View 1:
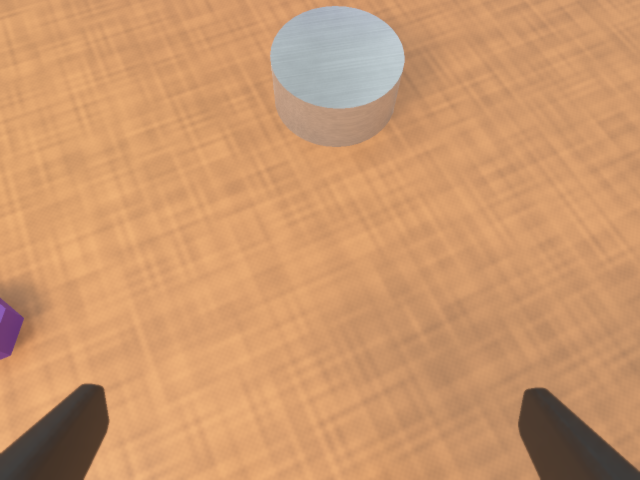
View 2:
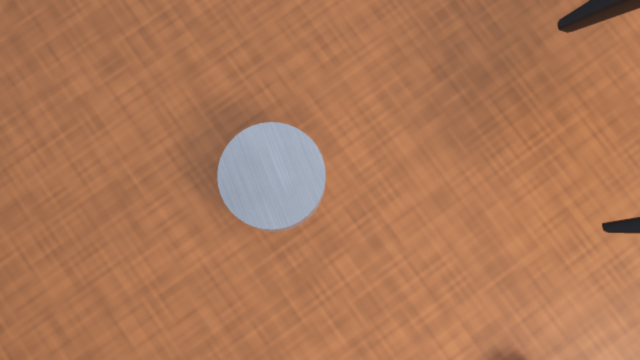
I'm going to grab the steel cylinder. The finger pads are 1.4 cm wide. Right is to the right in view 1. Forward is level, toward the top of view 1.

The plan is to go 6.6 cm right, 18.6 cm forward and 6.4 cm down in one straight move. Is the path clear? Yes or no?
No
